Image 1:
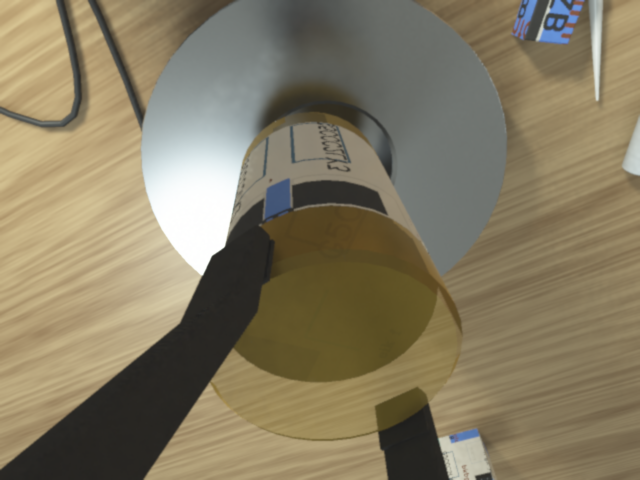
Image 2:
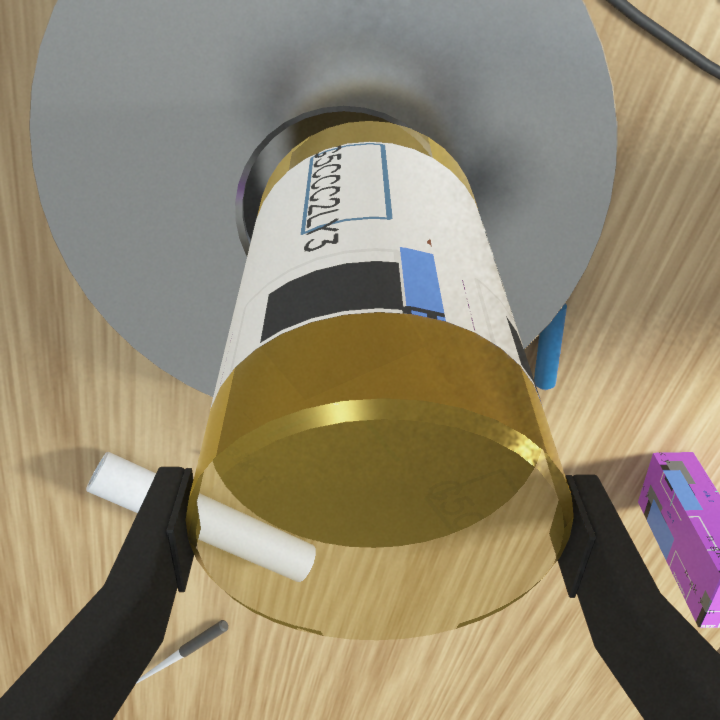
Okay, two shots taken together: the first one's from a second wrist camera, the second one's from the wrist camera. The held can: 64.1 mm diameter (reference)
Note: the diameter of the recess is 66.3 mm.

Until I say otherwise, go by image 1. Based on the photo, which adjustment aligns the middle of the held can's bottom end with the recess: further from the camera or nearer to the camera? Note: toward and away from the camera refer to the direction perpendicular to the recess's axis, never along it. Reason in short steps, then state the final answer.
Image 1: leading end at [310, 180], recess at [326, 171]
Image 2: leading end at [367, 226], recess at [345, 220]
Let g be the gap along the axis, d the offset away from image 1's camera, and s the offset to the right in image 1
s ≈ -7.5 mm
In image 1 it looks 3.7 mm out along the axis: 0.43 g + 0.9 d + 0.04 s = 3.7
In image 2 it looks 1.6 mm out along the axis: 0.38 g - 0.54 d + 0.75 s = 1.6
Solving: g = 15.1 mm, d = -2.8 mm
=> Further
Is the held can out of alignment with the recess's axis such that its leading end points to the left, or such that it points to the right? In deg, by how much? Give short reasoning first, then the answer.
Leading end at [310, 180]
50 mm back along its center line: [317, 235]
If it were straight, that would be at [308, 242]
The difference has a component of 9.1 px to the right
At about 2.73 px/mm, that's 9.1 / 2.73 = 3.3 mm
Its back end leans asin(3.3 / 50) = 4° that way, so its leading end points to the left
=> Left, 4°
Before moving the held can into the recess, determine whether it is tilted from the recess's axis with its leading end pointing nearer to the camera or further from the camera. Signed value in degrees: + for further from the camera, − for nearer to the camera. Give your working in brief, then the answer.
If it were straight, the held can would be seen about 27° from end-on
It's seen about 24° from end-on
Its back end leans 27 - 24 = 3° nearer to the camera, so its leading end points further from the camera
=> 3
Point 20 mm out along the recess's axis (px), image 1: [326, 191]
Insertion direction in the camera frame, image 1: [-0.01, -0.56, 0.83]
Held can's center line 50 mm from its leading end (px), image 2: [371, 325]
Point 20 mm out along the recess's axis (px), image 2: [344, 246]
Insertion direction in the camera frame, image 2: [-0.01, -0.56, 0.83]
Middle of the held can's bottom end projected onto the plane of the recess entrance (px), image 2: [366, 207]
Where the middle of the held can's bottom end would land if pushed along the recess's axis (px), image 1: [310, 166]
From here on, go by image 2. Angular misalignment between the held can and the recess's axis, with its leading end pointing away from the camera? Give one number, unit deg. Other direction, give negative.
-5
